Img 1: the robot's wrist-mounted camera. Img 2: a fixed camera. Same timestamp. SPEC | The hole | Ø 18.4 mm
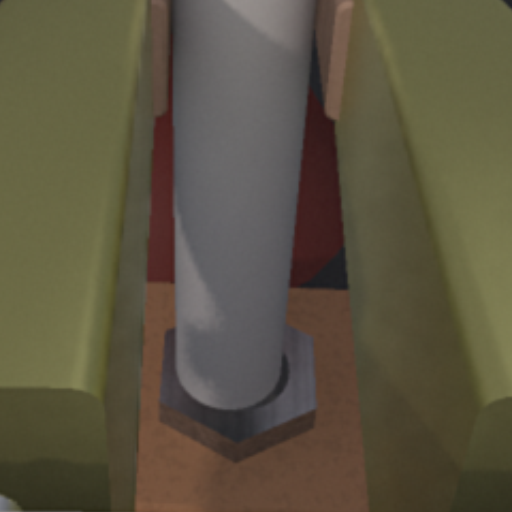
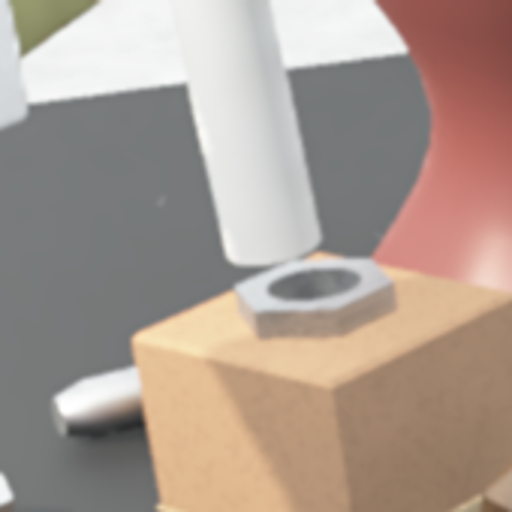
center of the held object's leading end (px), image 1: (228, 363)
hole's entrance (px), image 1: (238, 368)
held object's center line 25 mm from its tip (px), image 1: (232, 269)
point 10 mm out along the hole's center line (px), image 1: (240, 331)
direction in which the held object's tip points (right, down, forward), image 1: [-0.01, 0.73, 0.68]
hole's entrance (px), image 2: (313, 284)
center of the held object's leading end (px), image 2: (274, 246)
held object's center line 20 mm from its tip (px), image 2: (252, 145)
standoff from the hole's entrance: 9.5 mm
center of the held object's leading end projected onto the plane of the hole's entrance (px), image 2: (281, 294)
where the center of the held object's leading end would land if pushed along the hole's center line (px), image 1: (226, 398)

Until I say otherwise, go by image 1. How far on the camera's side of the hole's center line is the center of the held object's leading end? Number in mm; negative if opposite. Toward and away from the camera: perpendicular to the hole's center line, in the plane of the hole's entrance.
6.8

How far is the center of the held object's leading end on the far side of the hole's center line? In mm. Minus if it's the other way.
-6.8

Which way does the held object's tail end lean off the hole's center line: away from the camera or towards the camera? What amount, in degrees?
4° towards

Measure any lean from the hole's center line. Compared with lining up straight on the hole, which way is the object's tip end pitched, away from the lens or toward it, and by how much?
Away from the lens, 4°

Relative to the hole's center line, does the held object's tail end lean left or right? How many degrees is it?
0°

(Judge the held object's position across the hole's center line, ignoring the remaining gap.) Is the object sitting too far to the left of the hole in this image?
Yes
